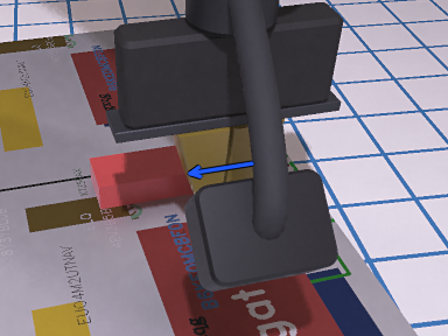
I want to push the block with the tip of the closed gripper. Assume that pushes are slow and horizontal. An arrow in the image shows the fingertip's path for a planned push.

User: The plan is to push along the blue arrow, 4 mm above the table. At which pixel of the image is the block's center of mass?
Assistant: [154, 173]

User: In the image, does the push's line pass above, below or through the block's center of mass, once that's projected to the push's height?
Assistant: Through it

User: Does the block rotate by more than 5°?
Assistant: No.
